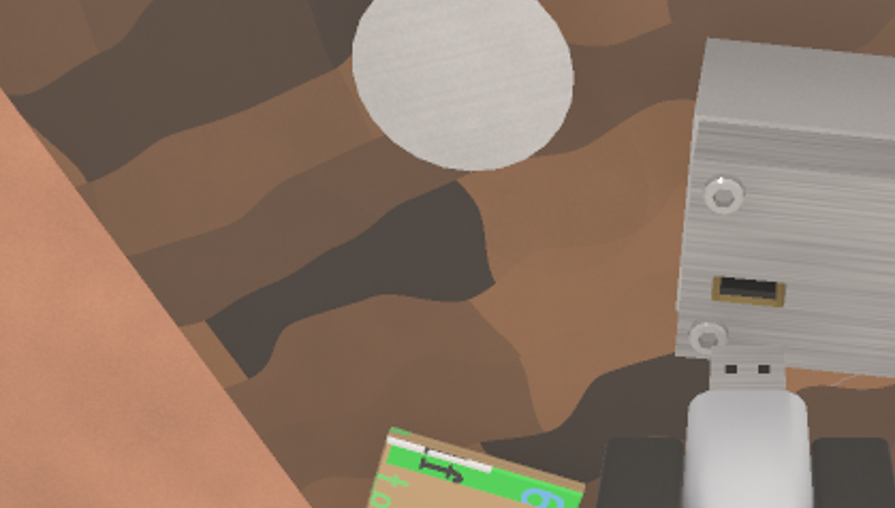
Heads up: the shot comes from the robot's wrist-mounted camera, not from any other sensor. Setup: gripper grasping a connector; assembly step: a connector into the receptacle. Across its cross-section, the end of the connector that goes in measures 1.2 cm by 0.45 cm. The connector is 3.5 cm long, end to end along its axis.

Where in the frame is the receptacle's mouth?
(748, 291)

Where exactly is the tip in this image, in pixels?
(747, 355)

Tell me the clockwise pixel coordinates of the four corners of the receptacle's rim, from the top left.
(713, 275), (787, 283), (783, 307), (710, 300)

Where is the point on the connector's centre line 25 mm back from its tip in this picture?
(747, 478)

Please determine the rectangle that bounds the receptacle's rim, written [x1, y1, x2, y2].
[710, 275, 787, 307]

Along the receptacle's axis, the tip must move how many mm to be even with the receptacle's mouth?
6 mm

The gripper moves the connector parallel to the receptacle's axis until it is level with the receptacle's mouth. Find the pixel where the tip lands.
(748, 332)

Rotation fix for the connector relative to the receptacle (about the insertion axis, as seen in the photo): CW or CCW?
CW

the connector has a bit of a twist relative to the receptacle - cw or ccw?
ccw

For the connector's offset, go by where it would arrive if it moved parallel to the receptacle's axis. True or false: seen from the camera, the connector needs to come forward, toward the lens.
True

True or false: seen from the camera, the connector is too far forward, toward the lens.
False

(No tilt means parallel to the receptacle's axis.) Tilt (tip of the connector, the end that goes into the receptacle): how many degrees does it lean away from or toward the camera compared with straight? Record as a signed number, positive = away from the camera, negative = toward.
-2°

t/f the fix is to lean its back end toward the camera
true
